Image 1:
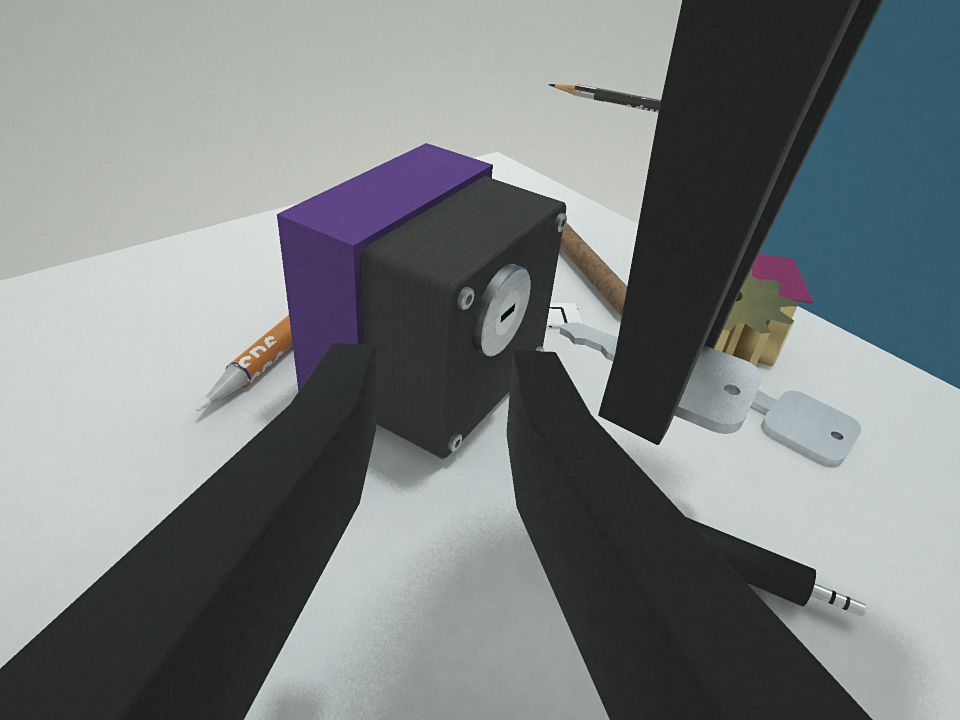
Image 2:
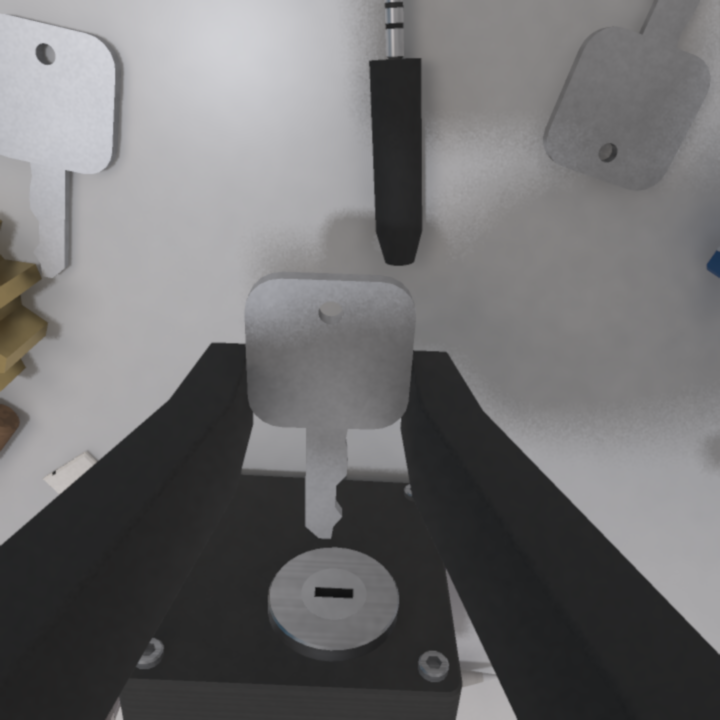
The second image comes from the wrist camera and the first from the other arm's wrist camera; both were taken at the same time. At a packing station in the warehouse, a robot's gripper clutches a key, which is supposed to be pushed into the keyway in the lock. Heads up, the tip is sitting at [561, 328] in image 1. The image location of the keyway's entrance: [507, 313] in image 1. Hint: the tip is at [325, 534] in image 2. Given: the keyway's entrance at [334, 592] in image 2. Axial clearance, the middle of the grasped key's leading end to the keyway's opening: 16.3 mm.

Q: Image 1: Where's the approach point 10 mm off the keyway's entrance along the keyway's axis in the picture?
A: [538, 325]
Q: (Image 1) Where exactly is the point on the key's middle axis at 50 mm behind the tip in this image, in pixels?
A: [737, 397]
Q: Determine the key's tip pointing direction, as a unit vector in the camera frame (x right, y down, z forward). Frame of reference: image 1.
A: [-0.85, -0.37, 0.37]
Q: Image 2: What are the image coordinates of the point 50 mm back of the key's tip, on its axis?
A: [331, 298]
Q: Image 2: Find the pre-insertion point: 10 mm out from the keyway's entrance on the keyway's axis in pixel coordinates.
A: [335, 556]
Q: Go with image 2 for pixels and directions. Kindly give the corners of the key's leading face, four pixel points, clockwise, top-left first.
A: [319, 529], [331, 530], [330, 538], [319, 538]
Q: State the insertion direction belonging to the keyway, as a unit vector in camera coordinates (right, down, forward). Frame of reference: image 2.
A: [-0.06, 0.90, 0.44]
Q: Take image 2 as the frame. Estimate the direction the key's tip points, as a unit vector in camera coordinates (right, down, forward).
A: [-0.05, 0.89, 0.45]
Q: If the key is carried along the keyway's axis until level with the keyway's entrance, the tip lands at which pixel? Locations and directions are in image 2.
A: [322, 594]
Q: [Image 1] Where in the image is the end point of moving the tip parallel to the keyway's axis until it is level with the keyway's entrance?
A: [511, 308]
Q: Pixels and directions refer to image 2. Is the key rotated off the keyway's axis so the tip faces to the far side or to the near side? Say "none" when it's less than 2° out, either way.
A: none
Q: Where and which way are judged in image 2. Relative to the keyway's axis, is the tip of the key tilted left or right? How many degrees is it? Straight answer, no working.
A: Right, 0.5°
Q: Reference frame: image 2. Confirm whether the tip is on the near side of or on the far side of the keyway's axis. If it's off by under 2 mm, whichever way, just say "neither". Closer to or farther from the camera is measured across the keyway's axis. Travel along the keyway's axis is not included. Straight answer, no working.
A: neither
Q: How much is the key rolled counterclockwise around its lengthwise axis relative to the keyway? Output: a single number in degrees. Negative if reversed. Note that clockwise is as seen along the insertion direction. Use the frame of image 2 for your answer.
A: 2.1
